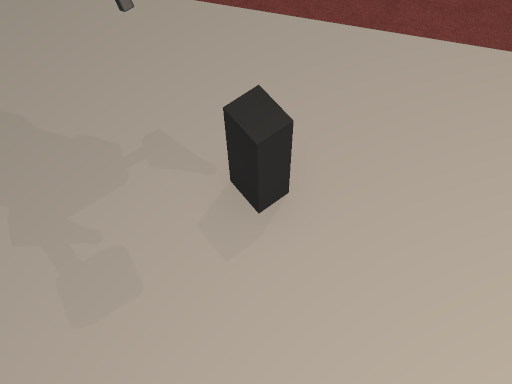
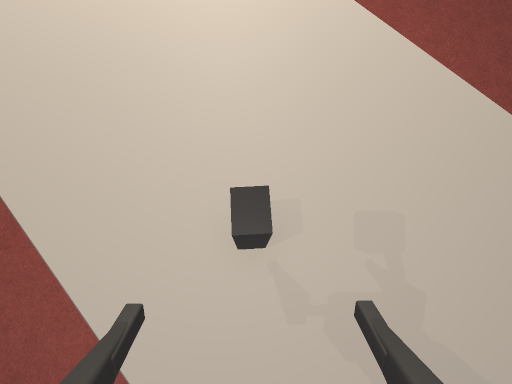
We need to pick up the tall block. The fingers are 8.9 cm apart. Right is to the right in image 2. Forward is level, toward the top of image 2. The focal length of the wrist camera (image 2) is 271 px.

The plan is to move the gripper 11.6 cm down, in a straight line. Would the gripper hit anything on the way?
No.

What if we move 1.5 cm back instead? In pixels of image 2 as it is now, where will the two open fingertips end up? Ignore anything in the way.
(139, 351) and (358, 347)

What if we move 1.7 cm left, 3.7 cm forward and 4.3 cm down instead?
(150, 237) and (295, 236)

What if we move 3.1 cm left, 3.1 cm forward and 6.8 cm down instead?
(141, 250) and (269, 249)
